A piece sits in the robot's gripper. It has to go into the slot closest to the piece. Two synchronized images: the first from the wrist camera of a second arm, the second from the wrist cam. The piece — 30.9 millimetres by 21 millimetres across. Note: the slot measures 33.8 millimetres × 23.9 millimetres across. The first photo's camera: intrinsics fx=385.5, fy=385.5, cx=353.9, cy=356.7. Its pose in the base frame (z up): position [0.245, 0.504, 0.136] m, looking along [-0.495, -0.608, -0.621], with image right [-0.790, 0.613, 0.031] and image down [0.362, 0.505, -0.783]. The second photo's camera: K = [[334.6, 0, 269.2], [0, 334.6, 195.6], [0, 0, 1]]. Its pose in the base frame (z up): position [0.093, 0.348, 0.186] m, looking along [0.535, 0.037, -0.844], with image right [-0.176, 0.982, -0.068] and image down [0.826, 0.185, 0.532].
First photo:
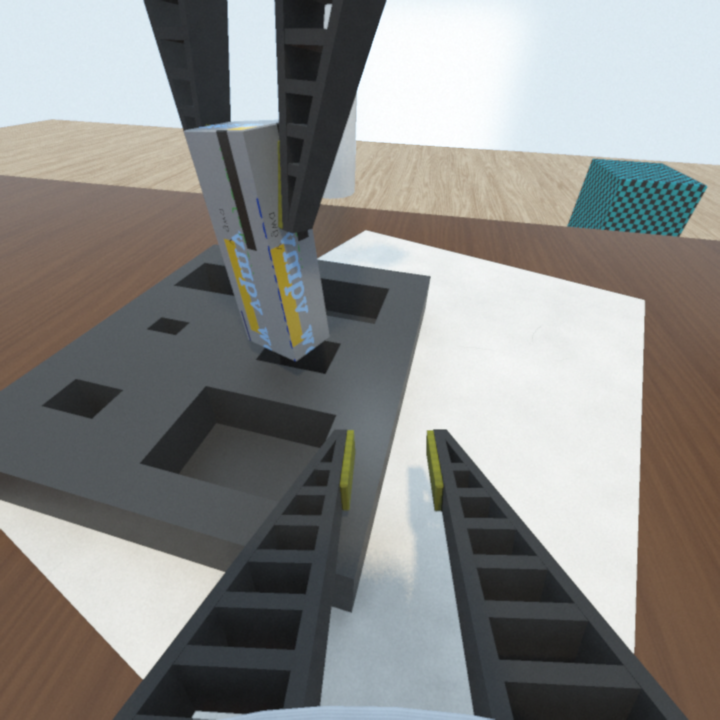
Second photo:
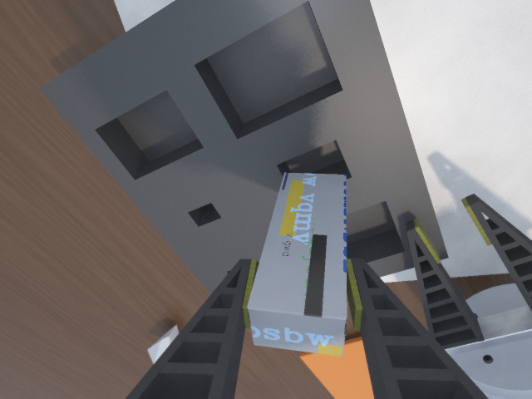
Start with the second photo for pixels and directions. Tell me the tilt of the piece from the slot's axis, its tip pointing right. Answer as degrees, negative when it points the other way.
7
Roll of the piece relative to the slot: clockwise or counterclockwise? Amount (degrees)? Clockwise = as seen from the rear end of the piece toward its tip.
clockwise, 23 degrees
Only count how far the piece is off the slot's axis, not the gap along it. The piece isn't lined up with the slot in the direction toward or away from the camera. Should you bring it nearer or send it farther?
Nearer
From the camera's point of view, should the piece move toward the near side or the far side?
Toward the near side.
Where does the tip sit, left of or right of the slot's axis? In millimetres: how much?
left, 0.8 mm
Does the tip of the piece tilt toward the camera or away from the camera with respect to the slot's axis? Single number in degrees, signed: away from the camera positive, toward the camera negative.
-3
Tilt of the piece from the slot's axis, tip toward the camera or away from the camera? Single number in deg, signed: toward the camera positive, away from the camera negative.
3
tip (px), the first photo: (288, 338)
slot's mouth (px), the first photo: (299, 351)
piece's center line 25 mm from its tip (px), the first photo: (276, 288)
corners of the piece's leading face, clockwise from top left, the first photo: (248, 340), (282, 319), (329, 337), (296, 362)
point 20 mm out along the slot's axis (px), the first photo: (297, 315)
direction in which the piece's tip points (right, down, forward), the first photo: [0.09, 0.80, 0.60]
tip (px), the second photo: (314, 190)
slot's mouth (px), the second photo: (314, 171)
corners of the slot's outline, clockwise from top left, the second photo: (276, 165), (336, 139), (352, 177), (295, 199)
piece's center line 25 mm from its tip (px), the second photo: (310, 220)
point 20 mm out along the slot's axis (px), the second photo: (316, 190)
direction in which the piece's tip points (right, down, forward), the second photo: [0.18, -0.58, 0.80]
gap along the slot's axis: 10.3 mm
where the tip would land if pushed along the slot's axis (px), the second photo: (313, 180)
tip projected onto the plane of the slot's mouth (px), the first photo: (290, 357)
